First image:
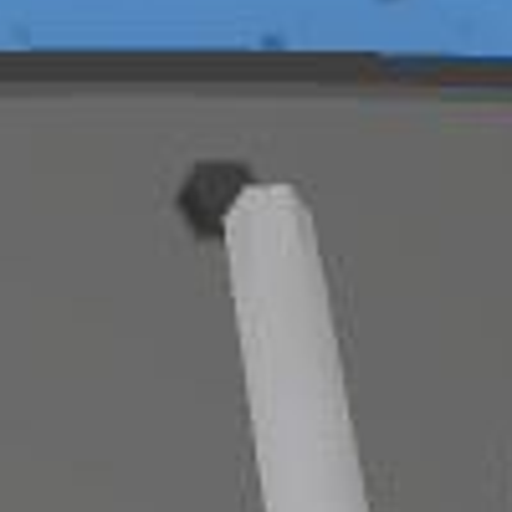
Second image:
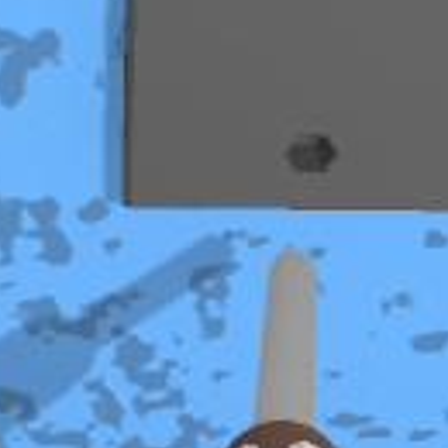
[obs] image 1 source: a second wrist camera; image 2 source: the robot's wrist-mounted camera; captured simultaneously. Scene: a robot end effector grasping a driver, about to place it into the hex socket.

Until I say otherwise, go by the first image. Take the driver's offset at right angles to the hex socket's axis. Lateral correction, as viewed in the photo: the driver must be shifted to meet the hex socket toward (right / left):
Left

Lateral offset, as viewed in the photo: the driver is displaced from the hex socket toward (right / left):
Right

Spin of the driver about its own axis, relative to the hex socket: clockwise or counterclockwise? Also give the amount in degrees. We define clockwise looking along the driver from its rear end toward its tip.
counterclockwise, 1.5°

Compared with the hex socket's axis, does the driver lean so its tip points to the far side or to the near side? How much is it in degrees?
near side, 18.8°

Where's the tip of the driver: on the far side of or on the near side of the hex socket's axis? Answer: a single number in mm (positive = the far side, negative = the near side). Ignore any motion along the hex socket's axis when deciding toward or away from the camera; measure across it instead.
-6.9

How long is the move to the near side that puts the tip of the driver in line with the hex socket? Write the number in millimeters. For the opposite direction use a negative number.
-6.9

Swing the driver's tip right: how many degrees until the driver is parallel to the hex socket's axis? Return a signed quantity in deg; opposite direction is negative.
10.5

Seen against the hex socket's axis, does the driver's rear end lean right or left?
right
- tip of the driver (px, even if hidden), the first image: (266, 213)
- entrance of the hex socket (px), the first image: (221, 201)
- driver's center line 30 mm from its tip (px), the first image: (302, 428)
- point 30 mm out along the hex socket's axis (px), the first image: (204, 293)
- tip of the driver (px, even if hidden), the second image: (292, 269)
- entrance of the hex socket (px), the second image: (311, 156)
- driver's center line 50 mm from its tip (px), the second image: (286, 376)
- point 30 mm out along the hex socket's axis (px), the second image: (331, 257)
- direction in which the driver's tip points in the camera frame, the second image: [0.10, -0.29, 0.95]
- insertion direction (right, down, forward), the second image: [-0.02, -0.60, 0.80]
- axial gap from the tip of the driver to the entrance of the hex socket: 25.0 mm
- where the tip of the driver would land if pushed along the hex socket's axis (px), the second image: (278, 184)
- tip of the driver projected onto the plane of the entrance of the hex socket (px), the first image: (275, 143)

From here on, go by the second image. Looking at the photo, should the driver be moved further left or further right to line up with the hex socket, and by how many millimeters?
Further right, 6.6 mm

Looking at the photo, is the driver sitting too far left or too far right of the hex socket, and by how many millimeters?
Too far left, 6.6 mm

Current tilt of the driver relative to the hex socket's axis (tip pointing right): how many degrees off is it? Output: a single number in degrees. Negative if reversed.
3.0

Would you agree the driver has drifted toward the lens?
No
